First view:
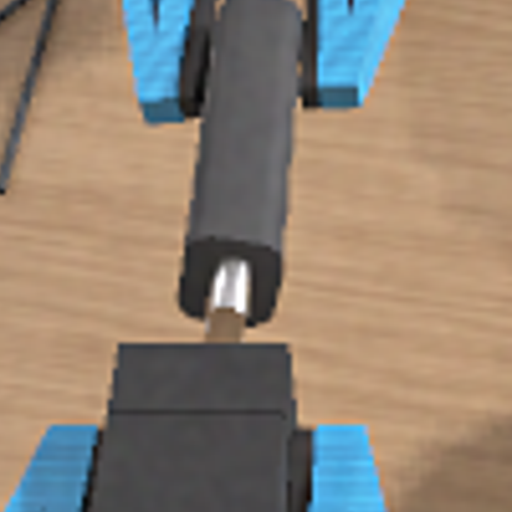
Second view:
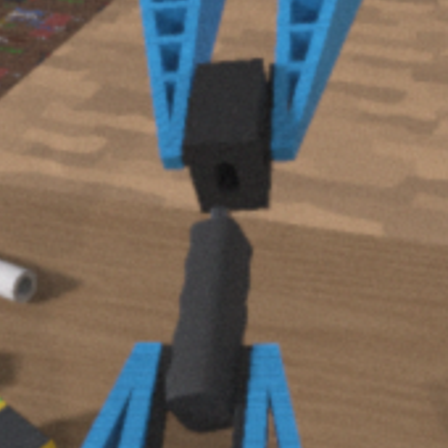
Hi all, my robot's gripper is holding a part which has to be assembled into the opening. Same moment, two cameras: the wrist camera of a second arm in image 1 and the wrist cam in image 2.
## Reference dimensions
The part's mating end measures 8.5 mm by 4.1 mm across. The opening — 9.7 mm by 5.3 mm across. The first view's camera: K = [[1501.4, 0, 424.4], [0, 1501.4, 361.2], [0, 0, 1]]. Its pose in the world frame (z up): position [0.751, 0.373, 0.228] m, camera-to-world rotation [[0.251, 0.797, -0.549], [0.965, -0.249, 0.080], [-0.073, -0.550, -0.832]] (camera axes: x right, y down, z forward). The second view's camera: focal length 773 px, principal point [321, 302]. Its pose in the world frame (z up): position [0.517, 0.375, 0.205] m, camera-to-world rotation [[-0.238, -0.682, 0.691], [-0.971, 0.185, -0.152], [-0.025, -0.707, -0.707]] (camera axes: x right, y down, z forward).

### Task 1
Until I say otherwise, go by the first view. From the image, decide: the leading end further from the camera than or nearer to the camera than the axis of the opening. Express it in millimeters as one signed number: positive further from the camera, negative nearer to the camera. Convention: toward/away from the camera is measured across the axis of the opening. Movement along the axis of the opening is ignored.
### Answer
1.6
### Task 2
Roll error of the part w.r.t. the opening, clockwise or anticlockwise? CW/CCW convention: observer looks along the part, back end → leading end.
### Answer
Anticlockwise
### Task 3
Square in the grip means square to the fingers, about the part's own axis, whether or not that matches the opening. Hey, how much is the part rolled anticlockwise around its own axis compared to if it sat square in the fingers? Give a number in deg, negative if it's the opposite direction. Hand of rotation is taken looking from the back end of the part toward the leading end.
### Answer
19
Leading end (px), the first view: [224, 331]
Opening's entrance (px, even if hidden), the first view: [215, 408]
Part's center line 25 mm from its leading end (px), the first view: [242, 169]
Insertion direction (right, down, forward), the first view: [0.00, 0.78, -0.63]
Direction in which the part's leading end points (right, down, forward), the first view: [0.00, 0.78, -0.63]
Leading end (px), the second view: [224, 218]
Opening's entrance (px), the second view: [227, 178]
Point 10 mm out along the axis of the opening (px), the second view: [223, 208]
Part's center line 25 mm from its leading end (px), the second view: [214, 305]
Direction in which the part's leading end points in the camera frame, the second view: [0.00, -0.77, 0.64]
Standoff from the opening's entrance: 11.6 mm
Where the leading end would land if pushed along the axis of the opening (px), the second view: [229, 183]
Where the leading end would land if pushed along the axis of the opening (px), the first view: [215, 417]
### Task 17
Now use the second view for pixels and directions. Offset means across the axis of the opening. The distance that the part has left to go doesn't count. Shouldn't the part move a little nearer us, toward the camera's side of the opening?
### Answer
Yes
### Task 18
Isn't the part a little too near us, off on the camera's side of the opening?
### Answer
No
